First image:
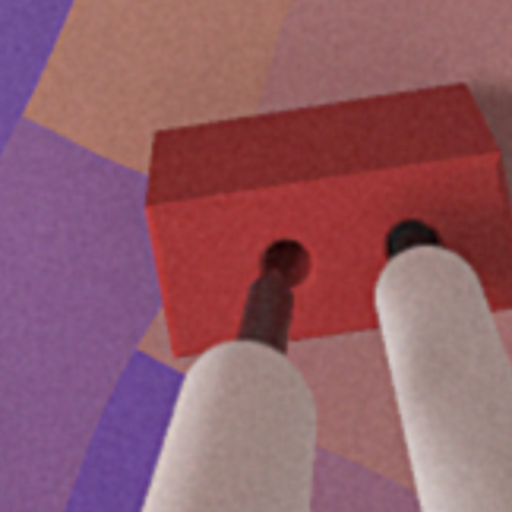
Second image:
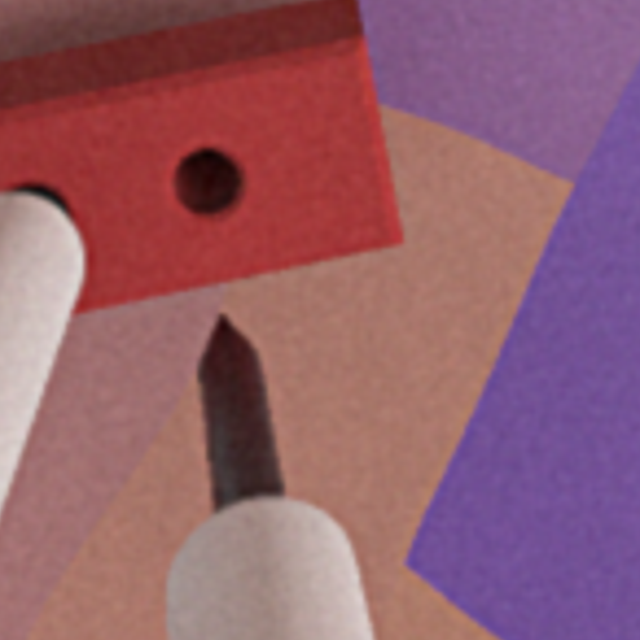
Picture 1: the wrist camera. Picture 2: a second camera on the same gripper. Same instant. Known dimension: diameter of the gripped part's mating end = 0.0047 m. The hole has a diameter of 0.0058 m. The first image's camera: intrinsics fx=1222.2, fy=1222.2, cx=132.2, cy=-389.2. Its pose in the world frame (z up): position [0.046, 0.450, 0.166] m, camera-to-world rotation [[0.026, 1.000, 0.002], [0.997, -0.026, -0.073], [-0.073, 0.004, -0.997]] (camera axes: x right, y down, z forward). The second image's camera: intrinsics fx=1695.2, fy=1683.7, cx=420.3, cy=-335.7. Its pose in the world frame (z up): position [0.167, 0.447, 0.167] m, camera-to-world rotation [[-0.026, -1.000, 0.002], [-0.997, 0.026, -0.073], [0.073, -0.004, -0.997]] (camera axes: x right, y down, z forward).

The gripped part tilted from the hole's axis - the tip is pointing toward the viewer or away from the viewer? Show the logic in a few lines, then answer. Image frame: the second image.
Tip at (222, 317)
30 mm back along its center line: (260, 577)
If it were straight, that would be at (199, 510)
The difference has a component of 64.8 px away from the viewer
At about 16.82 px/mm, that's 64.8 / 16.82 = 3.9 mm
Its tail end leans asin(3.9 / 30) = 7° that way, so its tip points toward the viewer
Answer: Toward
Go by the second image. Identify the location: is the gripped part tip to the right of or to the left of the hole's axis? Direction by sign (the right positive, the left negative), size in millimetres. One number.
2.9
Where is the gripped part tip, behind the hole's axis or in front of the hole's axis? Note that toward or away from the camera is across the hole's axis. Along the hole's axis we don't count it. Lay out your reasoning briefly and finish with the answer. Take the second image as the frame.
The second image: tip at (222, 317), hole at (205, 184)
The first image: tip at (275, 272), hole at (287, 266)
Let g be the gap along the axis, d the offset away from the second image's camera, and s the offset to the right in the second image
s ≈ 2.9 mm
In the second image it looks 9.6 mm out along the axis: 0.29 g + 0.96 d - 0.03 s = 9.6
In the first image it looks 0.5 mm out along the axis: 0.48 g - 0.85 d - 0.21 s = 0.5
Solving: g = 13.1 mm, d = 6.1 mm
Answer: Behind
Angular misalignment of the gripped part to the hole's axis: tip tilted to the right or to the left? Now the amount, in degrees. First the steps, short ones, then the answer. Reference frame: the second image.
Tip at (222, 317)
30 mm back along its center line: (260, 577)
If it were straight, that would be at (199, 510)
The difference has a component of 69.9 px to the right
At about 16.82 px/mm, that's 69.9 / 16.82 = 4.2 mm
Its tail end leans asin(4.2 / 30) = 8° that way, so its tip points to the left
Answer: Left, 8°
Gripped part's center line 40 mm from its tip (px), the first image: (235, 476)
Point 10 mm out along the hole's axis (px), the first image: (292, 315)
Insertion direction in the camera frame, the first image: [0.07, 0.00, 1.00]
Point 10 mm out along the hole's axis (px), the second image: (198, 222)
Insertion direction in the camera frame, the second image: [-0.07, 0.00, 1.00]
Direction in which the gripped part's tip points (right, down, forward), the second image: [-0.19, -0.14, 0.97]
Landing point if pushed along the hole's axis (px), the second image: (229, 258)
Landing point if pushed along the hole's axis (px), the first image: (270, 211)
